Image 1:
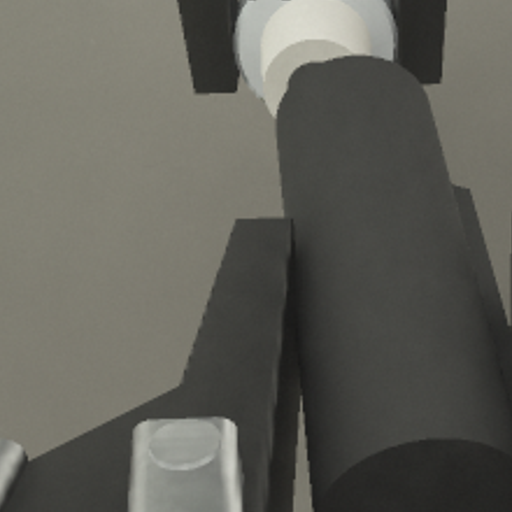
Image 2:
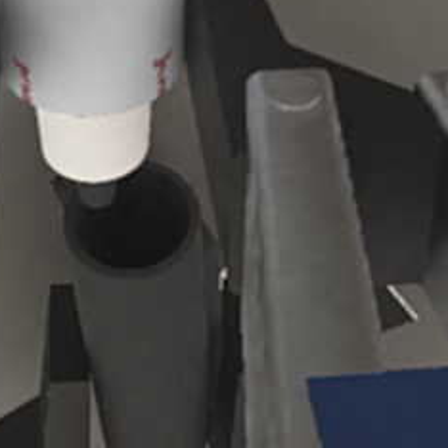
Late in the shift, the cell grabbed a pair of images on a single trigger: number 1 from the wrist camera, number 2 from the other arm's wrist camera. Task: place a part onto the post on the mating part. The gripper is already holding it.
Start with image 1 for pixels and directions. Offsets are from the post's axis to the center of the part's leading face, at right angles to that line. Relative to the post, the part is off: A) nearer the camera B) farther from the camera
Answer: A
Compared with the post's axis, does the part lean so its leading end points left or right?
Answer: Left
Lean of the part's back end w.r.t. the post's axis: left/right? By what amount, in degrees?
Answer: Right, 4°
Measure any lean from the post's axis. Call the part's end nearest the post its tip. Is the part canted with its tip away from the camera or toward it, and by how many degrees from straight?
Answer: Tip toward the camera, 9°
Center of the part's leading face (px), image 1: (353, 120)
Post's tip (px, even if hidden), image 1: (316, 119)
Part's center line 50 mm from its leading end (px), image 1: (418, 476)
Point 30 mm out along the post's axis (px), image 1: (317, 260)
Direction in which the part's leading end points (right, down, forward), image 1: [-0.17, -0.59, 0.79]
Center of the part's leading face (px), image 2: (131, 216)
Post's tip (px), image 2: (97, 194)
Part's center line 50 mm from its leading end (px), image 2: (154, 409)
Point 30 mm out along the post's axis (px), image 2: (103, 356)
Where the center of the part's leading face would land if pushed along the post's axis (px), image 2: (131, 199)
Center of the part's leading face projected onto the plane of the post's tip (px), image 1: (353, 109)
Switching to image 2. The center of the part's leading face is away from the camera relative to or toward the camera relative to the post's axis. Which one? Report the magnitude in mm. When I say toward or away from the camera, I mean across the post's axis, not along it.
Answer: Toward, 0.9 mm
